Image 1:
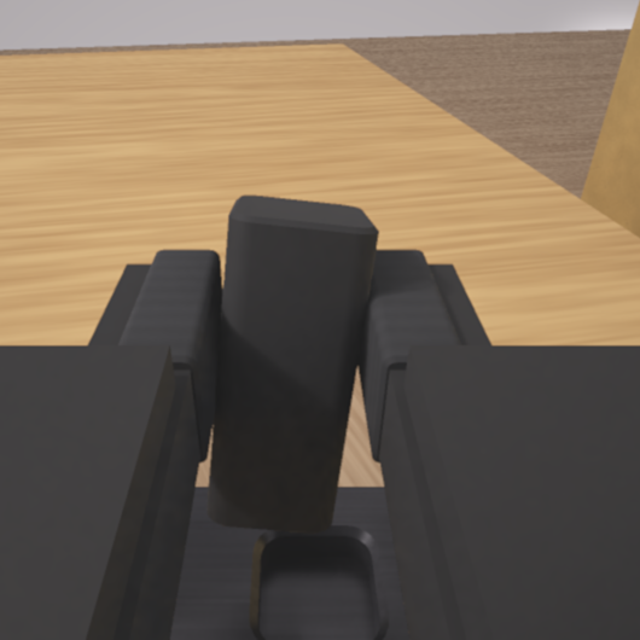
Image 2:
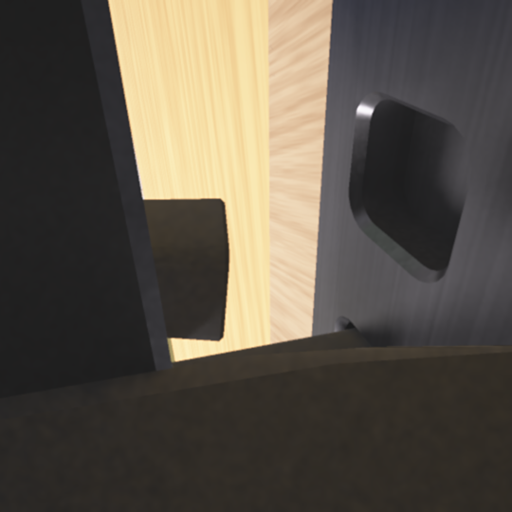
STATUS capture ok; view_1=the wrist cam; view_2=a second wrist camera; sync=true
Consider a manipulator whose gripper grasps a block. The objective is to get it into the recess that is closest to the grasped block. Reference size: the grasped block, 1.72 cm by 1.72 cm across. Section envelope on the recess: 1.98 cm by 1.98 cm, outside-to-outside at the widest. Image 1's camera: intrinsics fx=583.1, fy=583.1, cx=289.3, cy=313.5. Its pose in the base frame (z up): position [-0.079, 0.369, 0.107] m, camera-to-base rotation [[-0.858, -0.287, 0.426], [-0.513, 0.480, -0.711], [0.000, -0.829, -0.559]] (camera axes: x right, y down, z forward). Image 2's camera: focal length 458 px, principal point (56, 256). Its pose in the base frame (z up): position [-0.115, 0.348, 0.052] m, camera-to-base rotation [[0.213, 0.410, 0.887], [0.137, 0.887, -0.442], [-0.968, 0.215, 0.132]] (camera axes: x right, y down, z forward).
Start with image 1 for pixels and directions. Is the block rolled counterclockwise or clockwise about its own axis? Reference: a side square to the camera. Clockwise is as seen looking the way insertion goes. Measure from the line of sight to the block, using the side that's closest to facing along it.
counterclockwise
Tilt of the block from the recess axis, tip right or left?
left
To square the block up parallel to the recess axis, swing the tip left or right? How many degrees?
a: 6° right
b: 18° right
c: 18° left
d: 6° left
a
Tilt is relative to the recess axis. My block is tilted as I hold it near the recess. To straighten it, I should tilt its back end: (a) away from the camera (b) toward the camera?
b
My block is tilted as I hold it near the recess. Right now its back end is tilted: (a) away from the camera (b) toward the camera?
a
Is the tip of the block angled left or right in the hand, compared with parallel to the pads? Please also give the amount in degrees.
left, 6°
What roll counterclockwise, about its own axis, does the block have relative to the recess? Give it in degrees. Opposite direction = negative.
0
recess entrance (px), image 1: (317, 582)
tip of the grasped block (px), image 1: (270, 492)
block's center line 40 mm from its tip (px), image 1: (302, 219)
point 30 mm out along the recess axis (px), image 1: (323, 460)
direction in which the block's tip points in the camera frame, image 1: [-0.11, 0.94, 0.33]
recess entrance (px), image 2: (397, 185)
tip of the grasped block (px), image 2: (224, 268)
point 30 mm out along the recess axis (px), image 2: (175, 234)
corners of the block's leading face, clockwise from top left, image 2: (224, 196), (230, 255), (223, 344), (219, 278)
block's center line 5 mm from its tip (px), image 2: (189, 267)
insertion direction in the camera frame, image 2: [0.97, -0.22, -0.13]
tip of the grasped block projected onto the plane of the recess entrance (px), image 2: (391, 233)
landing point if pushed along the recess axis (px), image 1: (272, 585)
